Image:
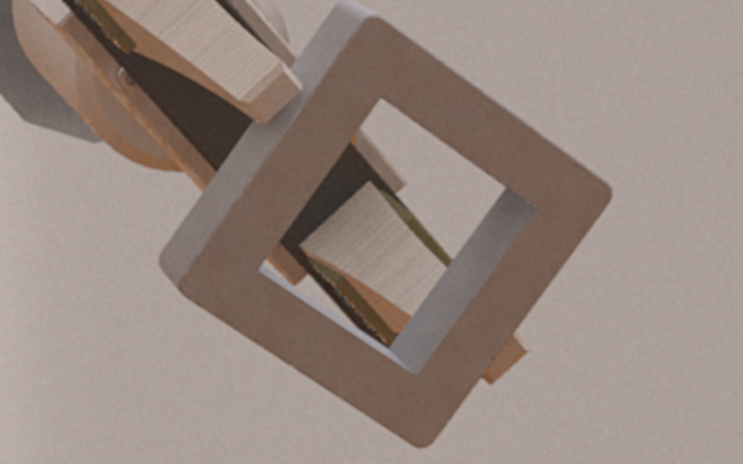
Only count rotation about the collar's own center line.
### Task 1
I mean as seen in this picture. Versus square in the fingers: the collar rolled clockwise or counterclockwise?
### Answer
counterclockwise
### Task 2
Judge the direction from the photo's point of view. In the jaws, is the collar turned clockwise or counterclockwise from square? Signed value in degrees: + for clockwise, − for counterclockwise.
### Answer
-13
